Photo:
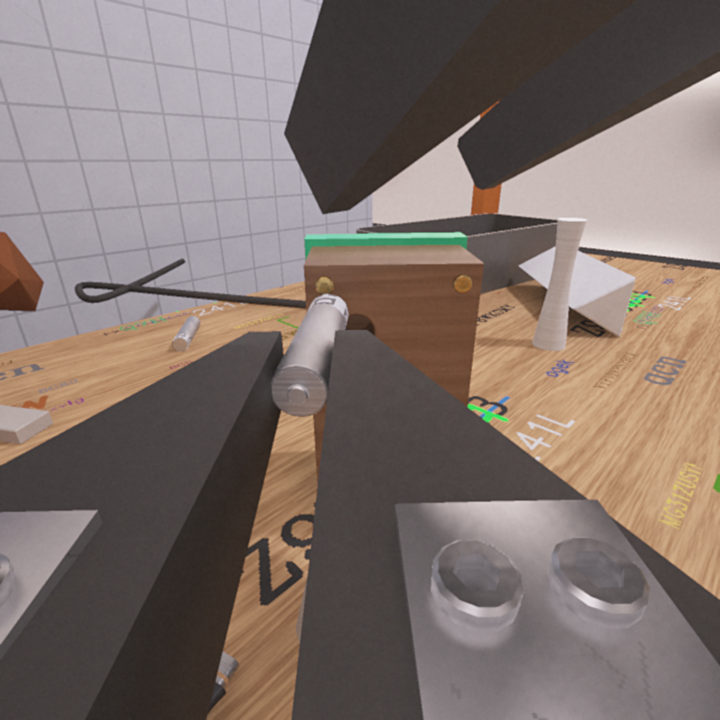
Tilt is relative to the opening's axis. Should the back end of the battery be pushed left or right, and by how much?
Right, 4°
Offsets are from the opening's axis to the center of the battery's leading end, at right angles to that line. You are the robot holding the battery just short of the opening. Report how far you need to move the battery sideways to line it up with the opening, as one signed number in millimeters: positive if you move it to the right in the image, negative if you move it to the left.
+7.7 mm
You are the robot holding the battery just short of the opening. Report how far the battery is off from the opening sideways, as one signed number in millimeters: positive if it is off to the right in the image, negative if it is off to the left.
-7.7 mm
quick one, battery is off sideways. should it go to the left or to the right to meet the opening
to the right
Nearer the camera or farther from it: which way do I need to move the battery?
Farther from it.
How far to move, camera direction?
7.9 mm away from the camera.
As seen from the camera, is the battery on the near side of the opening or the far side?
near
